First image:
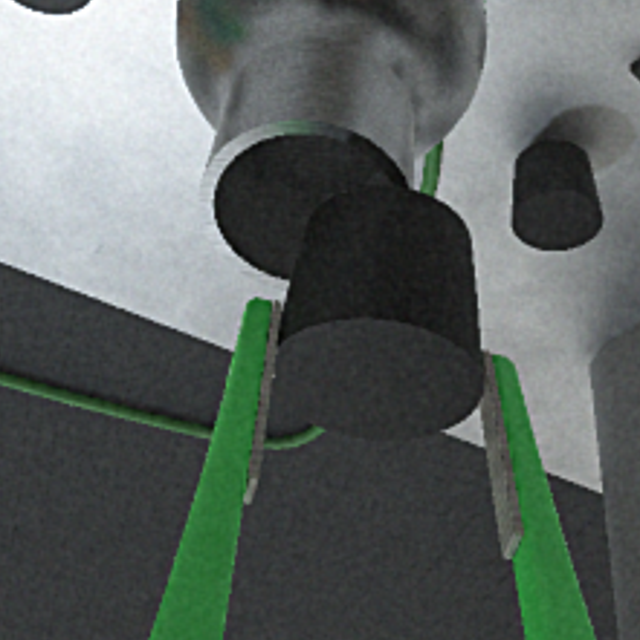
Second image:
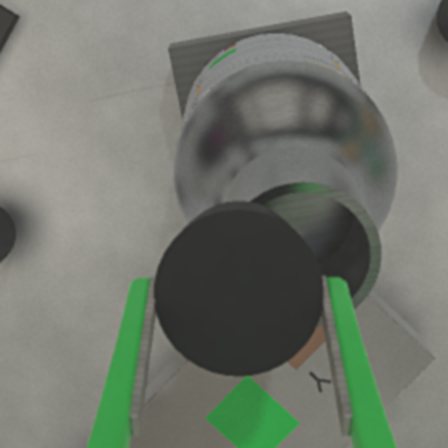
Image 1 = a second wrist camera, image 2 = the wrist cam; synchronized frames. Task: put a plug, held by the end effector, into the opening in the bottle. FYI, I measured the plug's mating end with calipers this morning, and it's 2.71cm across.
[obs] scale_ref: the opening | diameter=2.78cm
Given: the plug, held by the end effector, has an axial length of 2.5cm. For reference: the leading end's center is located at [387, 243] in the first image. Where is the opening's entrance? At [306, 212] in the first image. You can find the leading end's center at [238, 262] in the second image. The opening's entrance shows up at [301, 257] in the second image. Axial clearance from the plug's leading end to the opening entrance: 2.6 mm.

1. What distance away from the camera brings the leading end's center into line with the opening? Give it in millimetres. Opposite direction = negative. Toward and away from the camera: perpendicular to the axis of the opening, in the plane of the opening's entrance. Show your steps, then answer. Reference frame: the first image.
The first image: leading end at [387, 243], opening at [306, 212]
The second image: leading end at [238, 262], opening at [301, 257]
Let g be the gap along the axis, d the offset away from the first image's camera, and s the offset to the right in the first image
s ≈ 12.5 mm
In the first image it looks 2.9 mm out along the axis: 0.6 g + 0.8 d - 0.05 s = 2.9
In the second image it looks -1.4 mm out along the axis: 0.41 g - 0.91 d - 0.02 s = -1.4
Solving: g = 2.6 mm, d = 2.4 mm
=> -2.4
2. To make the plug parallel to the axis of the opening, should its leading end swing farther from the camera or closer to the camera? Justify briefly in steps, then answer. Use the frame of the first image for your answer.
Leading end at [387, 243]
20 mm back along its center line: [377, 354]
If it were straight, that would be at [384, 335]
The difference has a component of 21.5 px farther from the camera
At about 5.45 px/mm, that's 21.5 / 5.45 = 3.9 mm
Its back end leans asin(3.9 / 20) = 11° that way, so its leading end points closer to the camera
=> farther
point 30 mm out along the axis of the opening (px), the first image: [285, 352]
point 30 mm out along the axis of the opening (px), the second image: [316, 330]
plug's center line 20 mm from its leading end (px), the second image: [238, 287]
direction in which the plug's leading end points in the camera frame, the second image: [0.01, -0.11, 0.99]
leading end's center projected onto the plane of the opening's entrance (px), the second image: [238, 257]
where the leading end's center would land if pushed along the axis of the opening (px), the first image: [388, 232]
